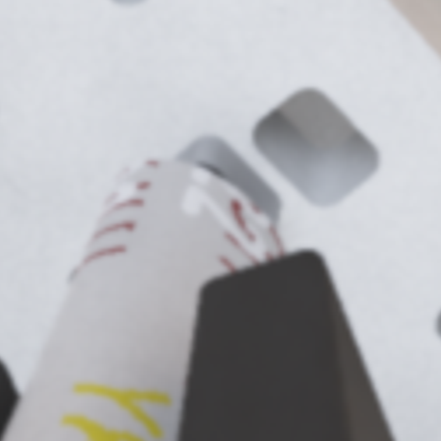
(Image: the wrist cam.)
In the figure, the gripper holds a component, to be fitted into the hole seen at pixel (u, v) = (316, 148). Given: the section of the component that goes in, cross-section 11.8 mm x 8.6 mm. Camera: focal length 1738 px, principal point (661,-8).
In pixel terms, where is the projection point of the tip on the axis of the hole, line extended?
(316,153)

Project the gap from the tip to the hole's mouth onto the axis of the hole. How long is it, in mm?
2 mm

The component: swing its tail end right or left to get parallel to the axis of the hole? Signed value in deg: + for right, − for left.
1.9

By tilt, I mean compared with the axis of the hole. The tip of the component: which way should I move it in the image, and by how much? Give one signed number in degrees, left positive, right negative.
1.9°

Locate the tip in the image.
(222,182)

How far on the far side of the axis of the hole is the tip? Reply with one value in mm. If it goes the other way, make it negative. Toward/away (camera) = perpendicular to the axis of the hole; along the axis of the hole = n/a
4

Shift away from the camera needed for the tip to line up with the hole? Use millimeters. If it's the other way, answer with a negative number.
-4

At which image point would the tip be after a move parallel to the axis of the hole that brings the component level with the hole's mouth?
(223,177)

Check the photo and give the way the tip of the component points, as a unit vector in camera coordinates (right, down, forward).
[-0.14, -0.26, 0.95]

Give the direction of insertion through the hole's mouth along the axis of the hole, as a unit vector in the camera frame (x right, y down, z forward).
[-0.17, -0.29, 0.94]

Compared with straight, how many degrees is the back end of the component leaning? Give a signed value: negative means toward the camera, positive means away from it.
-1.6°

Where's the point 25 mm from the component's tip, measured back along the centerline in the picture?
(195,282)
